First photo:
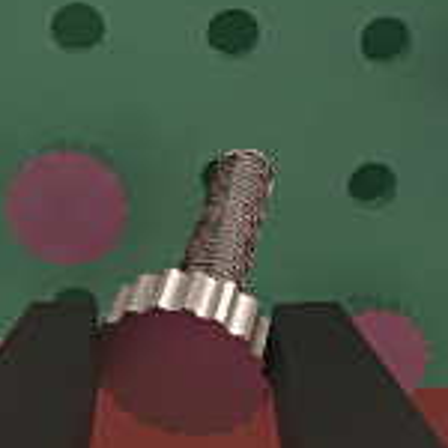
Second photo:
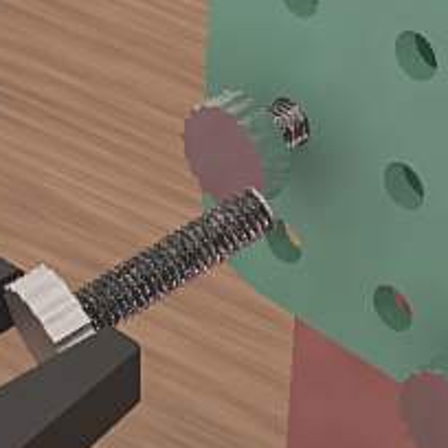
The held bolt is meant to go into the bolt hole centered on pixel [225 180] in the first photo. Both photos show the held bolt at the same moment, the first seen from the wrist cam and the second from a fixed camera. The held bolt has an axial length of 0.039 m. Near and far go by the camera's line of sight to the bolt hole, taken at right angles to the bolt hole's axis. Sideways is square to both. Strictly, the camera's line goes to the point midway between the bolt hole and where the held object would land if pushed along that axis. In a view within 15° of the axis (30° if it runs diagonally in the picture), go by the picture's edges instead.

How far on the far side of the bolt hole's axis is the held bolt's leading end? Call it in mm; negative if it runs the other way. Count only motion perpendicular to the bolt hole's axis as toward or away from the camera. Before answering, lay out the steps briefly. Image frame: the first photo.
The first photo: tip at (245, 171), bolt hole at (225, 180)
The second photo: tip at (262, 207), bolt hole at (403, 186)
Let g be the gap along the axis, d the offset away from the first photo's camera, and s the offset to the right in the first photo
s ≈ 3.2 mm
In the first photo it looks -0.9 mm out along the axis: 0.33 g + 0.94 d - 0.02 s = -0.9
In the second photo it looks 19.7 mm out along the axis: 0.77 g + 0.4 d - 0.5 s = 19.7
Solving: g = 34.4 mm, d = -13.0 mm
=> -13.0
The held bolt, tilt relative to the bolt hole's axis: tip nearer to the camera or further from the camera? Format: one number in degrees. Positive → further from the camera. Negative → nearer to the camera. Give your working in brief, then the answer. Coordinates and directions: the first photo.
Tip at (245, 171)
30 mm back along its center line: (197, 319)
If it were straight, that would be at (260, 263)
The difference has a component of 54.7 px further from the camera
At about 8.29 px/mm, that's 54.7 / 8.29 = 6.6 mm
Its rear end leans asin(6.6 / 30) = 13° that way, so its tip points nearer to the camera
=> -13
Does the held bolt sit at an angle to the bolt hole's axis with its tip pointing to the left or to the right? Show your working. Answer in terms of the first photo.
Tip at (245, 171)
30 mm back along its center line: (197, 319)
If it were straight, that would be at (260, 263)
The difference has a component of 71.1 px to the left
At about 9.19 px/mm, that's 71.1 / 9.19 = 7.7 mm
Its rear end leans asin(7.7 / 30) = 15° that way, so its tip points to the right
=> Right
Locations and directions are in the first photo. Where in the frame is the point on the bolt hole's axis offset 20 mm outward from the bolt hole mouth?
(230, 225)
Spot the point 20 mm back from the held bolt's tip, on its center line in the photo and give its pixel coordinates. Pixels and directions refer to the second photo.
(150, 276)
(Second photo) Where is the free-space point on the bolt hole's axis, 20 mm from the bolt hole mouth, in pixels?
(319, 237)
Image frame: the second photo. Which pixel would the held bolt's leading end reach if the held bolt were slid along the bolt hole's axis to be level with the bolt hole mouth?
(413, 118)
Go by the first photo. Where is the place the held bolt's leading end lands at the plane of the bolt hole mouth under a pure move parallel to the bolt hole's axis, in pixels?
(234, 103)
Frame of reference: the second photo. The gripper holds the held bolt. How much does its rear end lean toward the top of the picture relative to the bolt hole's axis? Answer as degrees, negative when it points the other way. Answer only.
-1
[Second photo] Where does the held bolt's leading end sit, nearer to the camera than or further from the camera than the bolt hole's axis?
Nearer
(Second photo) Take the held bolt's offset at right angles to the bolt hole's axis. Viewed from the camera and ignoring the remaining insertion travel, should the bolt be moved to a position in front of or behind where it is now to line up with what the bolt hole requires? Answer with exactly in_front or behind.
behind
